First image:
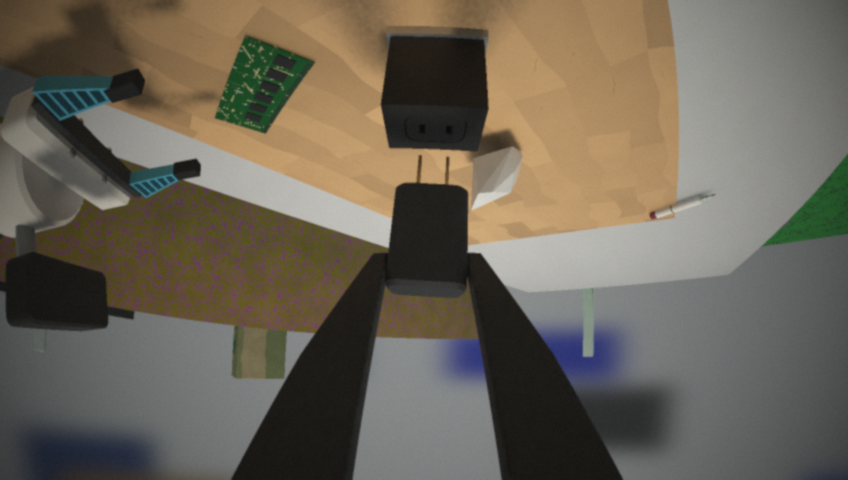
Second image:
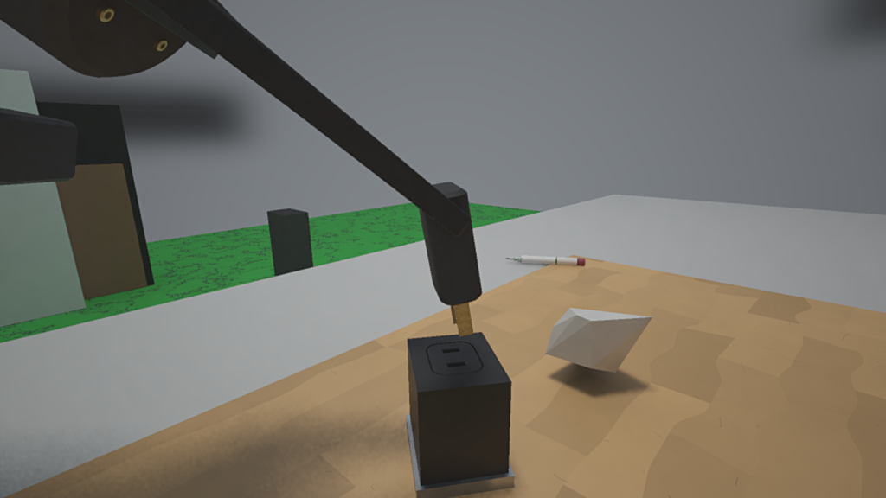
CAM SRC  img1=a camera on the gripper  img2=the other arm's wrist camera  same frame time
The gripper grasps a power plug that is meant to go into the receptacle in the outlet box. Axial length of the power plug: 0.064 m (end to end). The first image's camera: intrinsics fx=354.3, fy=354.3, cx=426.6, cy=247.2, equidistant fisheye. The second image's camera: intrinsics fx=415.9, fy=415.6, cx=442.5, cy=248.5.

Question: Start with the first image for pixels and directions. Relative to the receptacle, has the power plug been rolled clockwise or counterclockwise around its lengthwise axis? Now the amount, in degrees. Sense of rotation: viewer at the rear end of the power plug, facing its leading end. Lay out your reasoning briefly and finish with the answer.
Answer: Across its leading end, its midline runs from [418, 158] to [449, 160]
Matched to the receptacle, that would run from [418, 158] to [449, 160]
So it's rolled about 0°
Answer: 0°
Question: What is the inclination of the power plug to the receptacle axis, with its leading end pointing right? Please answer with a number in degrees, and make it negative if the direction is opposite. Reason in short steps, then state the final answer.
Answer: Leading end at [434, 159]
50 mm back along its center line: [427, 259]
If it were straight, that would be at [429, 264]
The difference has a component of 2.3 px left
At about 2.42 px/mm, that's 2.3 / 2.42 = 1.0 mm
Its rear end leans asin(1.0 / 50) = 1° that way, so its leading end points right
Answer: +1
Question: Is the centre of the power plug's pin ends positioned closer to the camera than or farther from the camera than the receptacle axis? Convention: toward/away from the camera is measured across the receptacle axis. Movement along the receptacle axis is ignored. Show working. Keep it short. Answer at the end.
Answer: The first image: leading end at [434, 159], receptacle at [435, 129]
The second image: leading end at [463, 328], receptacle at [453, 357]
Let g be the gap along the axis, d the offset away from the first image's camera, and s the offset to the right in the first image
s ≈ -0.1 mm
In the first image it looks 14.0 mm out along the axis: 0.84 g + 0.54 d = 14.0
In the second image it looks 4.4 mm across the axis (right is positive): 0.98 d - 0.19 s = 4.4
Solving: g = 13.8 mm, d = 4.5 mm
Answer: Farther
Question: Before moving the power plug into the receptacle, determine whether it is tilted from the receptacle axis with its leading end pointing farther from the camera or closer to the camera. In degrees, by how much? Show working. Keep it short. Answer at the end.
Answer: Leading end at [434, 159]
50 mm back along its center line: [427, 259]
If it were straight, that would be at [429, 264]
The difference has a component of 3.8 px closer to the camera
At about 0.48 px/mm, that's 3.8 / 0.48 = 7.9 mm
Its rear end leans asin(7.9 / 50) = 9° that way, so its leading end points farther from the camera
Answer: 9° farther
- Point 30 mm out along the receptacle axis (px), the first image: [433, 186]
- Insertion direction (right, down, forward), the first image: [0.04, -0.97, 0.24]
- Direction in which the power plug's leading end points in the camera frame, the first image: [0.06, -0.92, 0.39]
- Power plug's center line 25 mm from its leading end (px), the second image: [454, 276]
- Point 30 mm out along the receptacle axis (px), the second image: [453, 295]
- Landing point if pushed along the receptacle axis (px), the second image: [463, 356]
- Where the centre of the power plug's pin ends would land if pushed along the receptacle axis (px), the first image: [434, 134]
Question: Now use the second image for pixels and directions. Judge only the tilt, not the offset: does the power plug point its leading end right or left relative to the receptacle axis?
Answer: Right
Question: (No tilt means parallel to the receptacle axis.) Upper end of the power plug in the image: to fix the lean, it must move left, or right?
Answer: right
